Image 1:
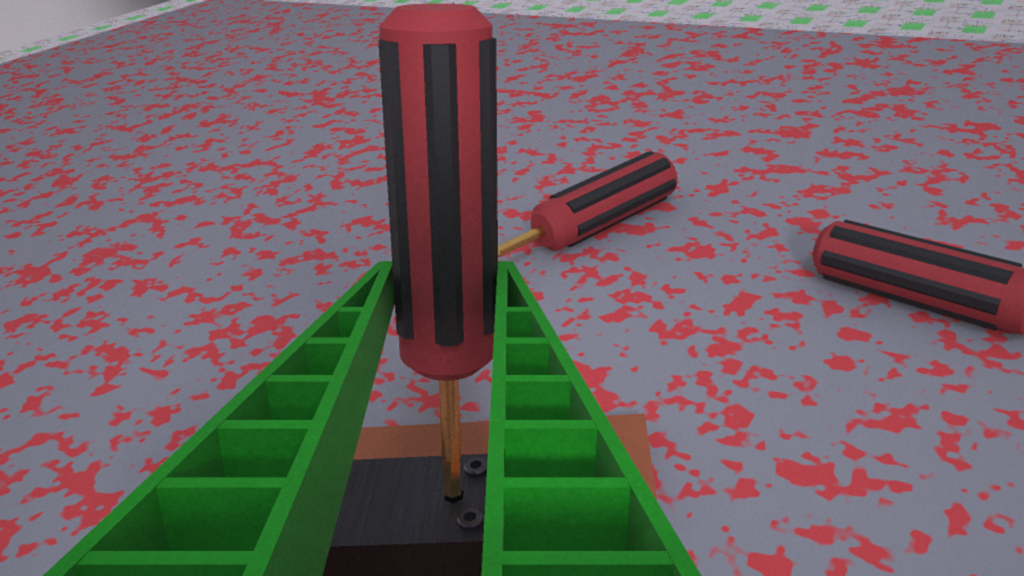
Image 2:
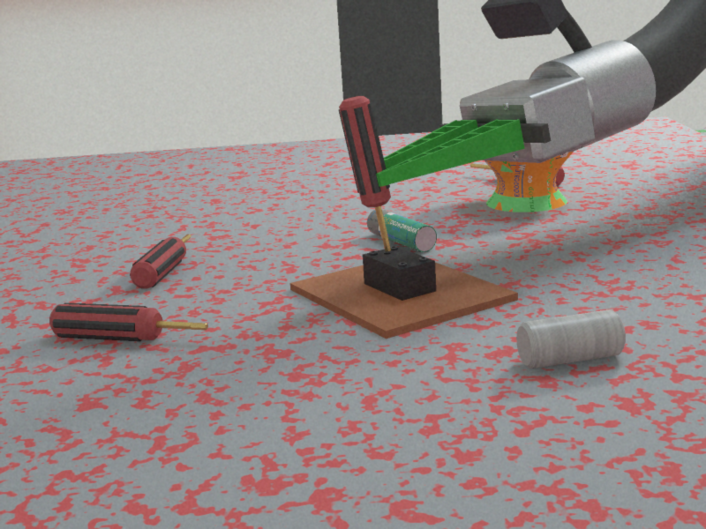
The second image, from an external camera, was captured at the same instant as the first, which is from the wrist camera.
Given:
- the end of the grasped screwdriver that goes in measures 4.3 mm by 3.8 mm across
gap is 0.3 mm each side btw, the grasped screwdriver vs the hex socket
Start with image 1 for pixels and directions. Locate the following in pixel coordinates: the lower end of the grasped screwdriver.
(452, 492)
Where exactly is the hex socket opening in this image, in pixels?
(453, 495)
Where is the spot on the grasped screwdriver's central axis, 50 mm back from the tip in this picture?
(445, 290)
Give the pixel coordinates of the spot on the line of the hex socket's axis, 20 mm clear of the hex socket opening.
(441, 428)
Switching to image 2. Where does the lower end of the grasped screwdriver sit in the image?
(388, 251)
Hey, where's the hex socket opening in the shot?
(387, 253)
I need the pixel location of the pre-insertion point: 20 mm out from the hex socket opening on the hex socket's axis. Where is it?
(385, 224)
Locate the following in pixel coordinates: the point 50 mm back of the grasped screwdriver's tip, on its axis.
(371, 179)
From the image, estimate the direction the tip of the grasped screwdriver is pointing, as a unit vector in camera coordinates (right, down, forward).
[0.23, 0.93, 0.28]
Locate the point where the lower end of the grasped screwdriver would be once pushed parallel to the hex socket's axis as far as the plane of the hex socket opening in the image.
(388, 253)
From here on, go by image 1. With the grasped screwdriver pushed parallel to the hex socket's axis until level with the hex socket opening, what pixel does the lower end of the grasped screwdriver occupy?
(453, 497)
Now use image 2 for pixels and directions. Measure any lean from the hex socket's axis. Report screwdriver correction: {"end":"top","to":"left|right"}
{"end":"top","to":"right"}
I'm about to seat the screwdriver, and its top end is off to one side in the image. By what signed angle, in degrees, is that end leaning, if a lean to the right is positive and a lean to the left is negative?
-9°
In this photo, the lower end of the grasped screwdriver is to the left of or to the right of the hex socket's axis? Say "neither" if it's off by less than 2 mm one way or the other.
neither
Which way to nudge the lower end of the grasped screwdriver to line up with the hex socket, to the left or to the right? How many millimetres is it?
left, 1 mm
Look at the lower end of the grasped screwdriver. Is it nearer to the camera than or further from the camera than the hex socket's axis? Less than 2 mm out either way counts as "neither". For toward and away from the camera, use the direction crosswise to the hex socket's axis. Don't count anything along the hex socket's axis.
neither
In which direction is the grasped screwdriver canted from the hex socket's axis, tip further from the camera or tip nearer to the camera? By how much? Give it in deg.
0°
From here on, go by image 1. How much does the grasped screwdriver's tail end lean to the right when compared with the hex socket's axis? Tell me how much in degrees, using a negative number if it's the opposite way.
7
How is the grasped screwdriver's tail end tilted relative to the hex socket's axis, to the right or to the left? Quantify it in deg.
right, 7°
